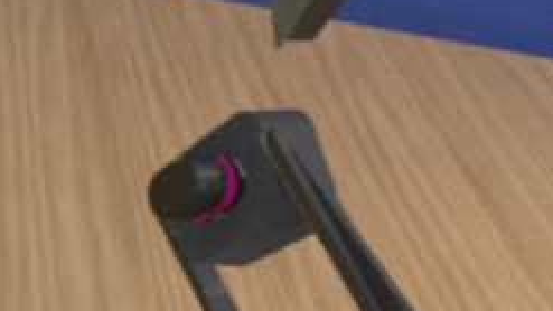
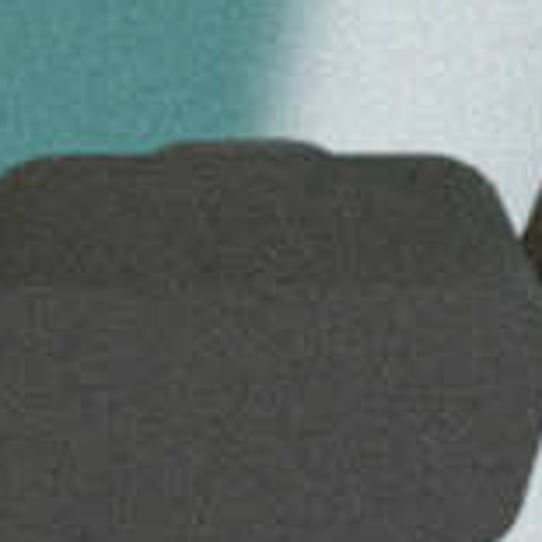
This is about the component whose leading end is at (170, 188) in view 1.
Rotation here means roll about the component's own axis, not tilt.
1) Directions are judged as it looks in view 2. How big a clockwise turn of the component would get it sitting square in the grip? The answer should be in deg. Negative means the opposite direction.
0
